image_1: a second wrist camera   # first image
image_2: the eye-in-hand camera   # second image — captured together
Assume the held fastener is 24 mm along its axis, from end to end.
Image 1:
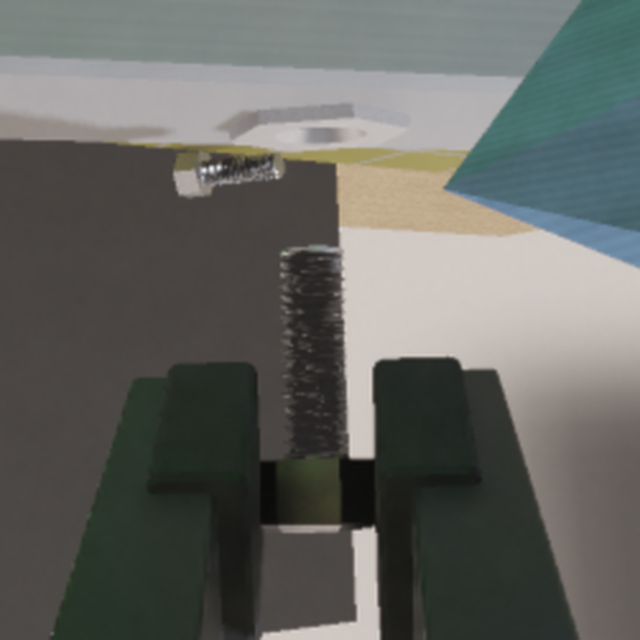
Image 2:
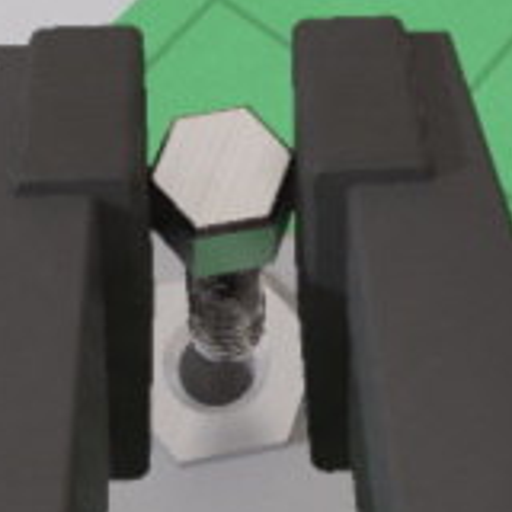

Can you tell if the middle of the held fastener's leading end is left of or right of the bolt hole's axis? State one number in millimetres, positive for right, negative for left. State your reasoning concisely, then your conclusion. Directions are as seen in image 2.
Tip at [226, 326], bolt hole at [216, 362]
Gap along the axis ≈ 10.8 mm
Pushed straight in, it lands at [231, 387]
Its miss has a component of 12.6 px right
Scale that way ≈ 12.53 px/mm
Offset = 12.6 / 12.53 = 1.0 mm
So: 1.0
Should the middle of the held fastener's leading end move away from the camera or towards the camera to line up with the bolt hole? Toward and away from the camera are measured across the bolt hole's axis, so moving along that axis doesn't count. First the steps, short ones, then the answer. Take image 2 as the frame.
Image 2: tip at [226, 326], bolt hole at [216, 362]
Image 1: tip at [312, 250], bolt hole at [320, 135]
Let g be the gap along the axis, d the offset away from image 2's camera, and s the offset to the right in image 2
s ≈ 1.0 mm
In image 2 it looks 2.5 mm out along the axis: 0.41 g + 0.91 d - 0.01 s = 2.5
In image 1 it looks 10.2 mm out along the axis: 0.98 g + 0.18 d + 0.01 s = 10.2
Solving: g = 10.8 mm, d = -2.1 mm
So: away
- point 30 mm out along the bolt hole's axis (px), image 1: [334, 469]
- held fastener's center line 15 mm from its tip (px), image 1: [316, 421]
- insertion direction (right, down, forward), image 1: [-0.05, -0.97, 0.25]
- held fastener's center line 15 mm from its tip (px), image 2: [223, 231]
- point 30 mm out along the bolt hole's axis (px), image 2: [200, 175]
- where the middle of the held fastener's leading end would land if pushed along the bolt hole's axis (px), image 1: [307, 132]
